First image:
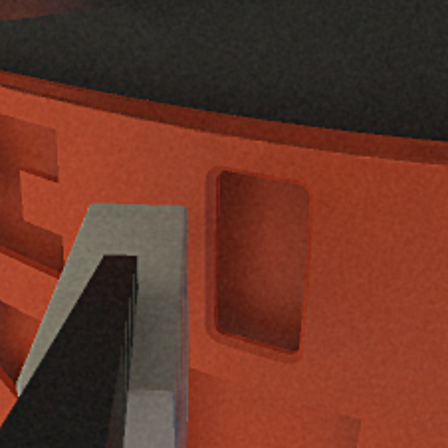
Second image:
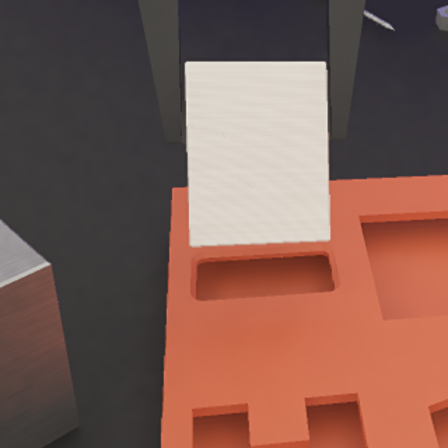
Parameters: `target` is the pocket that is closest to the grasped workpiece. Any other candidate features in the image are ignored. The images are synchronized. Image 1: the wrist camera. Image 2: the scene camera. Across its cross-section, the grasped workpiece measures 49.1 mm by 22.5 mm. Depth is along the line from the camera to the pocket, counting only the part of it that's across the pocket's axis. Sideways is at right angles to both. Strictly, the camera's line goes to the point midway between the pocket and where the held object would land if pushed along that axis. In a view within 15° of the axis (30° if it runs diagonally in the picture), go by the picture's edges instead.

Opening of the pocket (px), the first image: [255, 270]
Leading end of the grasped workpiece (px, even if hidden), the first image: [141, 292]
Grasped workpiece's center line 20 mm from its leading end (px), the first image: [133, 340]
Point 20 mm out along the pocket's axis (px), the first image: [216, 305]
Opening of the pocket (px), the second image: [265, 271]
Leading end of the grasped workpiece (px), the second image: [260, 241]
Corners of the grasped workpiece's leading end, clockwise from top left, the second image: [193, 240], [322, 235], [329, 241], [191, 247]
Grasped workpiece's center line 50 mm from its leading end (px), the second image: [256, 103]
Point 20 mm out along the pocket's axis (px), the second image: [264, 230]
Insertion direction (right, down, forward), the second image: [-0.08, 0.84, 0.54]
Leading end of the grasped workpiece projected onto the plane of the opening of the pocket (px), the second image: [261, 298]
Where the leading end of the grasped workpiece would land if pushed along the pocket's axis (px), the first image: [201, 249]
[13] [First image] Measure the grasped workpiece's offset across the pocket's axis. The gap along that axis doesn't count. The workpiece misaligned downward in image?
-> No
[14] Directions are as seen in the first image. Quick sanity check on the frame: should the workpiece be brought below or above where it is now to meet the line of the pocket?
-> Below
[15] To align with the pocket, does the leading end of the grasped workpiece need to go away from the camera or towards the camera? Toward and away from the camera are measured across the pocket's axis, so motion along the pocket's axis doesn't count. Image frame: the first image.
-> Towards
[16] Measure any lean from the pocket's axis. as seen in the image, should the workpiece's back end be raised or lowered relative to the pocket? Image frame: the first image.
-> it should be raised.
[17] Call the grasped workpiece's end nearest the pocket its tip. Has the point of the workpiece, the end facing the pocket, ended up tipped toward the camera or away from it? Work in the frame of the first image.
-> Away from it
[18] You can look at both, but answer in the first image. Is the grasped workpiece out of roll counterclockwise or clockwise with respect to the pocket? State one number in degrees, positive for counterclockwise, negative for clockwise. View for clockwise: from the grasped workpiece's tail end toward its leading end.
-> 0
